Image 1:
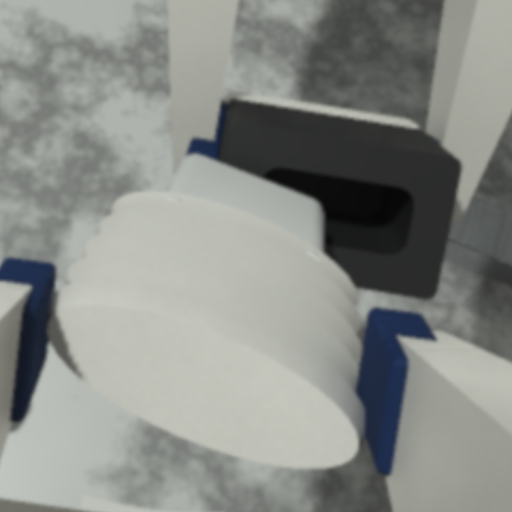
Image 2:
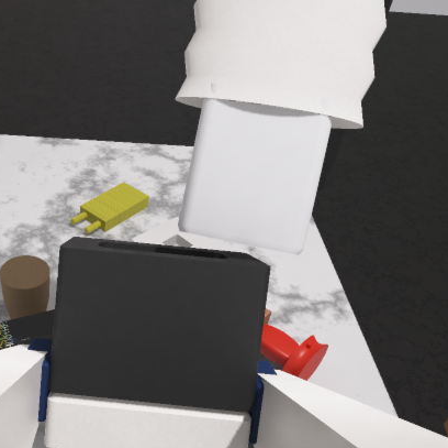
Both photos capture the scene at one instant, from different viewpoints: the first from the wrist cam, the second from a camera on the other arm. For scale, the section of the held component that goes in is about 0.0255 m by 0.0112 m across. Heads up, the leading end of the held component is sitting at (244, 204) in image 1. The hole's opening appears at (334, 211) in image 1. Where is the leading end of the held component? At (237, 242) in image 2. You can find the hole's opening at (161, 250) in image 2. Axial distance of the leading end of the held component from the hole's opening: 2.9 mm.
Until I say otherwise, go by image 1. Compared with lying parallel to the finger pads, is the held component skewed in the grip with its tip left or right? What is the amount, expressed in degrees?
Right, 6°

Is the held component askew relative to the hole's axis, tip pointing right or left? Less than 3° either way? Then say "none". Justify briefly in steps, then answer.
Tip at (244, 204)
50 mm back along its center line: (218, 312)
If it were straight, that would be at (262, 301)
The difference has a component of 43.9 px left
At about 8.04 px/mm, that's 43.9 / 8.04 = 5.5 mm
Its tail end leans asin(5.5 / 50) = 6° that way, so its tip points right
Final answer: Right

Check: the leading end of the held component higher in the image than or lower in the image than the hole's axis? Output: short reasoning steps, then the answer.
Tip at (244, 204), hole at (334, 211)
Gap along the axis ≈ 2.9 mm
Pushed straight in, it lands at (244, 200)
Its miss has a component of 9.6 px up in the image
Scale that way ≈ 5.63 px/mm
Offset = 9.6 / 5.63 = 1.7 mm
Final answer: Higher

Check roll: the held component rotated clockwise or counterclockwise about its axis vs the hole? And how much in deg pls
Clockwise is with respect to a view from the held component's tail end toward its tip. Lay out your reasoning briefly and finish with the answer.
Across its tip, its midline runs from (178, 178) to (311, 230)
Matched to the hole, that would run from (175, 191) to (315, 218)
So it's rolled about 11° clockwise
Final answer: Clockwise, 11°

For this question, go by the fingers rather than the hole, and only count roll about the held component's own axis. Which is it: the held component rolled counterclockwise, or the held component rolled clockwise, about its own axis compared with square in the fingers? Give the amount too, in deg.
Clockwise, 13°

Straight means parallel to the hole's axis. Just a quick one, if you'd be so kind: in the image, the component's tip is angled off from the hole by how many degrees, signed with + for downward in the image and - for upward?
-2°

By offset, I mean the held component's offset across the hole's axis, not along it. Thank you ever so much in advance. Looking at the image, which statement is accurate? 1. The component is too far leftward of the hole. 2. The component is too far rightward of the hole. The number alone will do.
1
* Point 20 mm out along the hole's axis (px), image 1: (350, 243)
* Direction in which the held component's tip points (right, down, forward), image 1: [0.17, -0.15, 0.97]
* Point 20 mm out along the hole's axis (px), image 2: (171, 153)
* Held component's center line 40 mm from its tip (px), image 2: (279, 49)
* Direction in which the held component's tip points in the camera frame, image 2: [-0.19, 0.98, 0.07]
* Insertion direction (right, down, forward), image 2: [-0.09, 0.99, 0.12]
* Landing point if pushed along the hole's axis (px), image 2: (236, 256)
